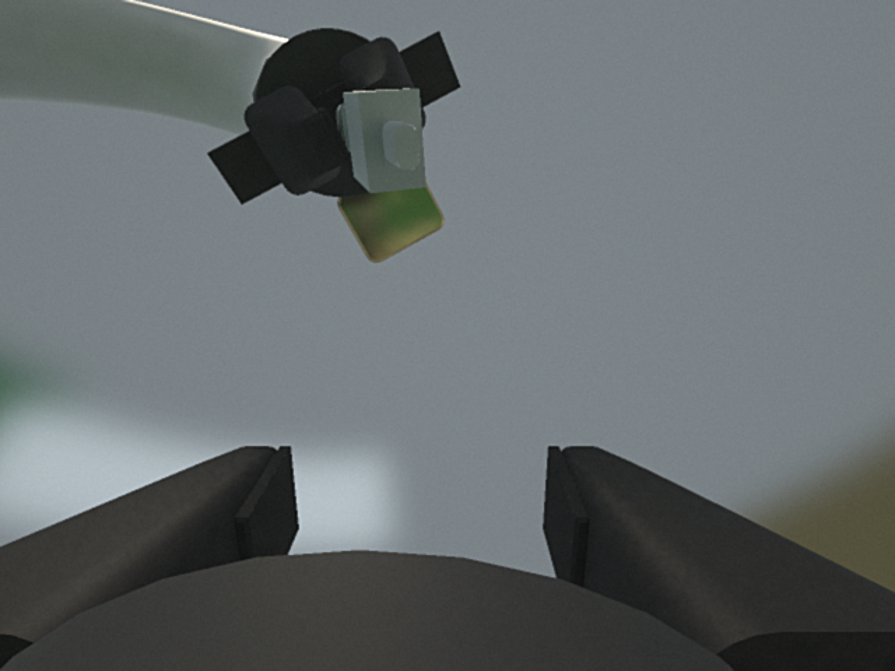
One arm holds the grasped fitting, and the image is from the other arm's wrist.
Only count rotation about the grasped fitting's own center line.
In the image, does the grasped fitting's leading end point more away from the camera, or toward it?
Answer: toward
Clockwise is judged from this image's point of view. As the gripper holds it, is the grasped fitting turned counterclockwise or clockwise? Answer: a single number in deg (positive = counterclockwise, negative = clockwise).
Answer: -22
